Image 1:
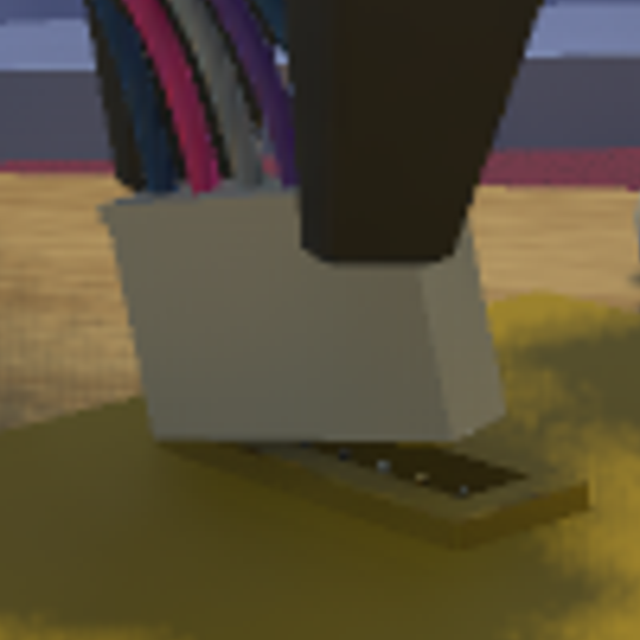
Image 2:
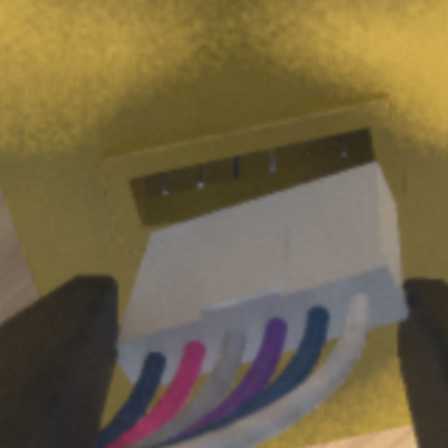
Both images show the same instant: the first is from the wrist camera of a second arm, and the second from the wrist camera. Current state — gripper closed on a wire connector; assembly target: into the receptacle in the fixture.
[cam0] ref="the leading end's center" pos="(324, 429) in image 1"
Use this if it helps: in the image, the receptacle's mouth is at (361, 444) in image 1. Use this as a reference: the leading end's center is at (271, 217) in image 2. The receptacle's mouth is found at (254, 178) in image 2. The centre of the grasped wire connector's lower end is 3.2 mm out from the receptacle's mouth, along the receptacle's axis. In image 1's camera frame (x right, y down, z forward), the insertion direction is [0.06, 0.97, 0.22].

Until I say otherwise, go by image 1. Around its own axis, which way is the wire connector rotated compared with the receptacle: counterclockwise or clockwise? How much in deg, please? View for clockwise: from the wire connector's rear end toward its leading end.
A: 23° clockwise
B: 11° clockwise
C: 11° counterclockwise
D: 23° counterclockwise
C
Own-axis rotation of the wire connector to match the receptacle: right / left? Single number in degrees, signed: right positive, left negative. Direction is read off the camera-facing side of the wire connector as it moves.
-11
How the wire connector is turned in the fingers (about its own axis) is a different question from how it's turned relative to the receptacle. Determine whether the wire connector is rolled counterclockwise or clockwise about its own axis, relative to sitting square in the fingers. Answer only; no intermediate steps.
Counterclockwise
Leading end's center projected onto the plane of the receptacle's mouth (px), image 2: (270, 206)
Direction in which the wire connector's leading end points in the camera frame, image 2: [0.06, -0.39, 0.92]
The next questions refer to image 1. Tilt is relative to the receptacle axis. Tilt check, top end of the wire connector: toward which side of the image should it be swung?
Right
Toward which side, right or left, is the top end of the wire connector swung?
left
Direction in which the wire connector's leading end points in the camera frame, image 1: [0.20, 0.97, 0.15]
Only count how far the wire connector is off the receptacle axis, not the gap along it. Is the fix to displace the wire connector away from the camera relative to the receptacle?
Yes
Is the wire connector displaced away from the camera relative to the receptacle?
No
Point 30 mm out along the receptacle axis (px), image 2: (258, 292)
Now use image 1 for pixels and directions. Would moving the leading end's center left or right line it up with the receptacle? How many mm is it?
Right, 3.6 mm
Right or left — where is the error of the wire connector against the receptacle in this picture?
Left
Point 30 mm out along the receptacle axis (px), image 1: (347, 150)
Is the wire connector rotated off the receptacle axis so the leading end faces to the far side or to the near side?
Near side
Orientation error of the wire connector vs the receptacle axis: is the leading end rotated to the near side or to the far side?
Near side
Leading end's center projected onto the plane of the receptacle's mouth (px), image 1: (325, 460)
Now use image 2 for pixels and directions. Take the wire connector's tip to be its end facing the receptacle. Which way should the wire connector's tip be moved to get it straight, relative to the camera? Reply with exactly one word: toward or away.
away
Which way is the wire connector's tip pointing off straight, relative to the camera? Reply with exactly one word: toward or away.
toward
